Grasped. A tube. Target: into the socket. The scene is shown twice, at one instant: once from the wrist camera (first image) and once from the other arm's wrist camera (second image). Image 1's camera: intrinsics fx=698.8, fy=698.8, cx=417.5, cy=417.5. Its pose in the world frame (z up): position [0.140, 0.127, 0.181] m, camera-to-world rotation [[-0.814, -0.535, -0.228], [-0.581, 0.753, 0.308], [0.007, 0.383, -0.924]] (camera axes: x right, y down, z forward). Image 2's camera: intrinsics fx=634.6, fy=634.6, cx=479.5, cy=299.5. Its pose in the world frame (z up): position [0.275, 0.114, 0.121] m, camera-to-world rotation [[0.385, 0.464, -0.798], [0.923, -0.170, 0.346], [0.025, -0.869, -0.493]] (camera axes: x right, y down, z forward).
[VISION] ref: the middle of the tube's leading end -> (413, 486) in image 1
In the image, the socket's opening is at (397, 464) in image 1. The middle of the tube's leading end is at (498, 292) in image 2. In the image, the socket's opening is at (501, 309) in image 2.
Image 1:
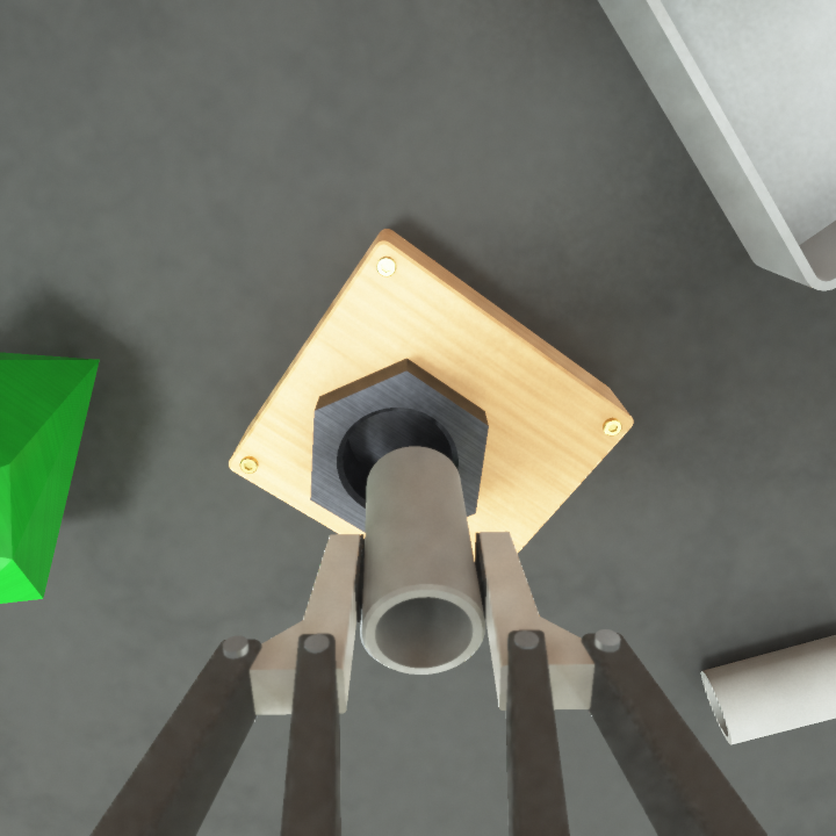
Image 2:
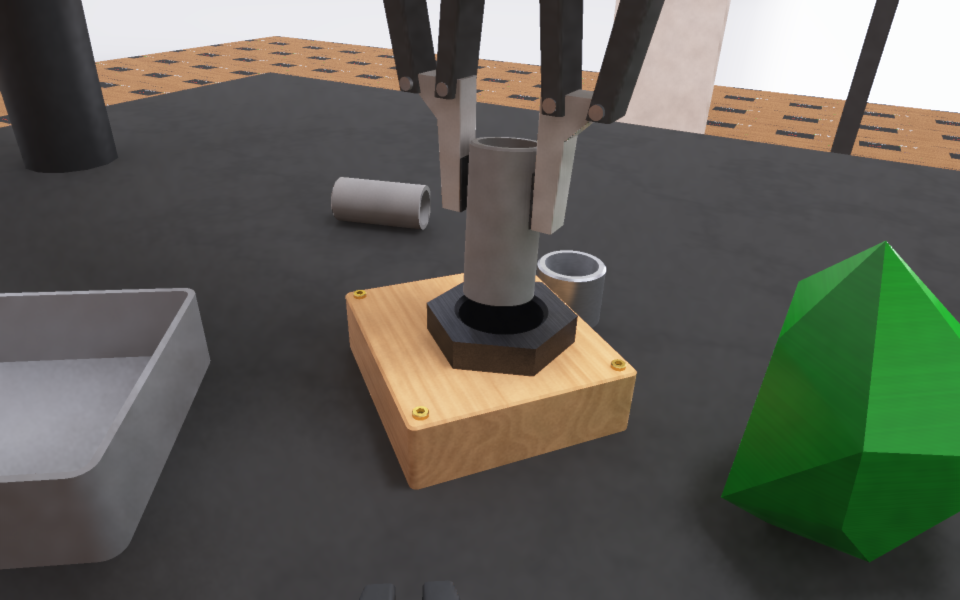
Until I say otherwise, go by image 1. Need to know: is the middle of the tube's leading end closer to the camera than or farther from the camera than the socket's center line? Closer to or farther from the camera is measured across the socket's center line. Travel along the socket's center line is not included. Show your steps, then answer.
Image 1: tip at (413, 486), socket at (397, 464)
Image 2: tip at (498, 292), socket at (501, 309)
Let g be the gap along the axis, d the offset away from image 1's camera, and s the offset to the right in image 1
s ≈ 4.7 mm
In image 1 it looks 6.2 mm out along the axis: 0.44 g + 0.9 d - 0.02 s = 6.2
In image 2 it looks 6.4 mm out along the axis: 0.86 g + 0.44 d + 0.25 s = 6.4
Solving: g = 3.3 mm, d = 5.4 mm
Answer: farther

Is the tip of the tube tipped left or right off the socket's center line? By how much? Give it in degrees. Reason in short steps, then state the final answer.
Tip at (413, 486)
50 mm back along its center line: (422, 615)
If it were straight, that would be at (414, 595)
The difference has a component of 9.3 px right
At about 4.56 px/mm, that's 9.3 / 4.56 = 2.0 mm
Its back end leans asin(2.0 / 50) = 2° that way, so its tip points left
Answer: 2° left

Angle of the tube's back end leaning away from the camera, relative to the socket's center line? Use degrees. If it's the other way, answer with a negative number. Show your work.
If it were straight, the tube would be seen about 28° from end-on
It's seen about 35° from end-on
Its back end leans 35 - 28 = 7° farther from the camera, so its tip points closer to the camera
Answer: +7

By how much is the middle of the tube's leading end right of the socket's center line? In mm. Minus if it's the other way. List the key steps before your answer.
Tip at (413, 486), socket at (397, 464)
Gap along the axis ≈ 3.3 mm
Pushed straight in, it lands at (413, 481)
Its miss has a component of 16.5 px right
Scale that way ≈ 3.49 px/mm
Offset = 16.5 / 3.49 = 4.7 mm
Answer: +4.7

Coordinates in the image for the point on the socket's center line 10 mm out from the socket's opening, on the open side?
(396, 480)

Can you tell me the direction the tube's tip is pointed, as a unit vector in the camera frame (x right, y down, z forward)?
[-0.04, -0.49, 0.87]

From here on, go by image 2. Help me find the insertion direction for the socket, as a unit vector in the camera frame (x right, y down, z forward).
[-0.02, 0.87, 0.49]

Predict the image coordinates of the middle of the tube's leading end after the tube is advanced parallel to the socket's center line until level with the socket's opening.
(498, 299)
